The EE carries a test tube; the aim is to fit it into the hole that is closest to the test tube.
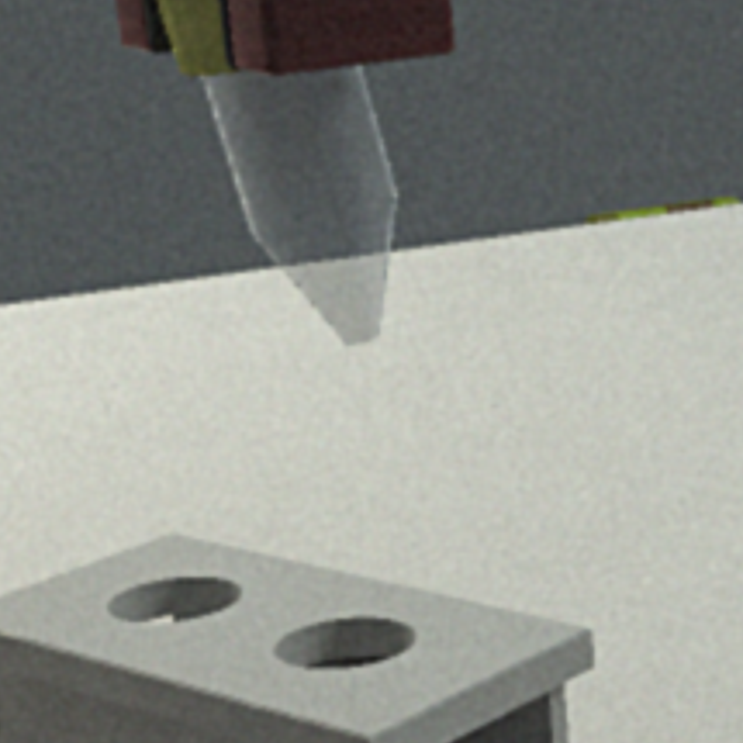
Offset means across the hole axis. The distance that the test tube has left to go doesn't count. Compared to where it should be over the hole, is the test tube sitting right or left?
right

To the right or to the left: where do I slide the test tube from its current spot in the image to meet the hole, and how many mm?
To the left, 5.9 mm

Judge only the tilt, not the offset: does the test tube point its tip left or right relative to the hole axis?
right

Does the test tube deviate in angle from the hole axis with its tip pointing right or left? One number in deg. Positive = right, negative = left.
10

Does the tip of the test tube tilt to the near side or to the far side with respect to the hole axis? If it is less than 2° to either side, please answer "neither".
far side

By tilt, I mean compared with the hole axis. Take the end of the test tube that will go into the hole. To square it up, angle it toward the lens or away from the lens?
Toward the lens

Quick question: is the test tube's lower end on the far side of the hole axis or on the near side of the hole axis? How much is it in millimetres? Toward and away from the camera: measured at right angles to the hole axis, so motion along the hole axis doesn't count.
1.2 mm to the near side

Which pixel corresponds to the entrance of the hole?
x=345, y=642

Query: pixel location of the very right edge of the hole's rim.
x=416, y=635

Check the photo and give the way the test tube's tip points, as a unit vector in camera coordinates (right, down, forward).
[0.22, 0.87, 0.45]

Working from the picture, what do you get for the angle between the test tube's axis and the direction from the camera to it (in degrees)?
73

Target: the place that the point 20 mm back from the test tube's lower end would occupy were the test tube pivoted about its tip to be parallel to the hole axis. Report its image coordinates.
x=343, y=166

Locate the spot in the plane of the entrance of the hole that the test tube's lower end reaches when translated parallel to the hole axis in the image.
x=393, y=640

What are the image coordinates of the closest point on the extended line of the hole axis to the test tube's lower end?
x=311, y=340
